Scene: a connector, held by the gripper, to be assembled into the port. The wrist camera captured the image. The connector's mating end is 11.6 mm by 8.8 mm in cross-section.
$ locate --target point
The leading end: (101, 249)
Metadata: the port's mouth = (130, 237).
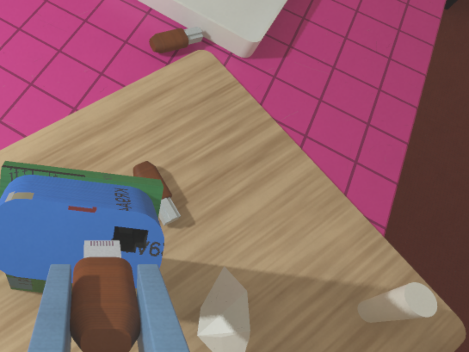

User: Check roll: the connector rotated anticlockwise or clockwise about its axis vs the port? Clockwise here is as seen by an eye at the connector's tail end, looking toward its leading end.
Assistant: anticlockwise
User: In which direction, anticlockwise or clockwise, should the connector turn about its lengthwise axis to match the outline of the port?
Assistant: clockwise
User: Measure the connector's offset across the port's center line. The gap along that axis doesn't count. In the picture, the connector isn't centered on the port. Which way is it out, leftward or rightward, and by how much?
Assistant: Leftward, 10.2 mm
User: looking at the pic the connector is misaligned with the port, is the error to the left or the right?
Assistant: to the left
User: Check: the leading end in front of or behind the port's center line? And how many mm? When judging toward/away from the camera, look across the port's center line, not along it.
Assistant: 2.9 mm in front
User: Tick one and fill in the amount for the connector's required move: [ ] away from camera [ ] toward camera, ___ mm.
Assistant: Away from camera, 2.9 mm
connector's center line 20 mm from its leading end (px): (103, 283)
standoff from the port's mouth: 11.9 mm
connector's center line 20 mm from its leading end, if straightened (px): (103, 283)
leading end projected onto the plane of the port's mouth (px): (101, 233)
